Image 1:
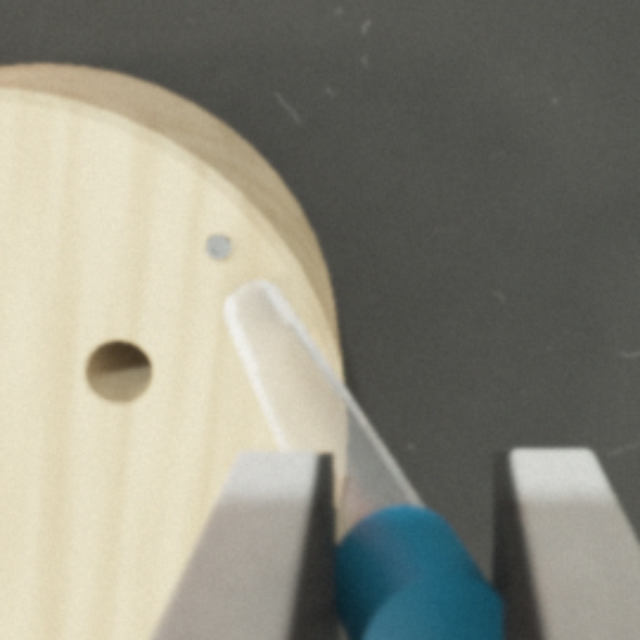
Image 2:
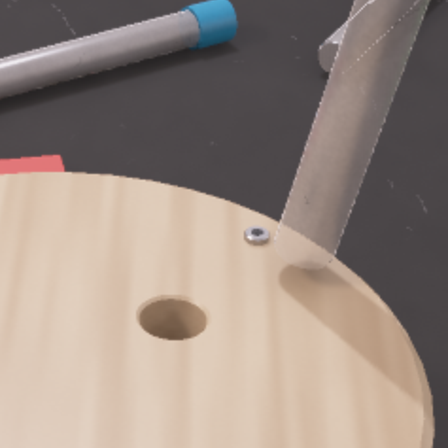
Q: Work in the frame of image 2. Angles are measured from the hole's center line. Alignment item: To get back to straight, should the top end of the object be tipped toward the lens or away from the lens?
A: The top end should be tipped 3° toward the lens.
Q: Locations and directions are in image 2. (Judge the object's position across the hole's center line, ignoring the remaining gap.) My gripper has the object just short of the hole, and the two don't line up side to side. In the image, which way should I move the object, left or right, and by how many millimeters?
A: Left, 18.2 mm
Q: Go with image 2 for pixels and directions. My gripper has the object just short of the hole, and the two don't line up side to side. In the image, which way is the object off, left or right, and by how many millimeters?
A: Right, 18.2 mm
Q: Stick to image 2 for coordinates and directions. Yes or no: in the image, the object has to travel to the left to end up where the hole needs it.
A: Yes
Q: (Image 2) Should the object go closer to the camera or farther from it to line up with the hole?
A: Closer
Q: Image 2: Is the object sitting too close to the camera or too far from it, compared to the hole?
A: Too far
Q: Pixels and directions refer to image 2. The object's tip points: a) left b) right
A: a
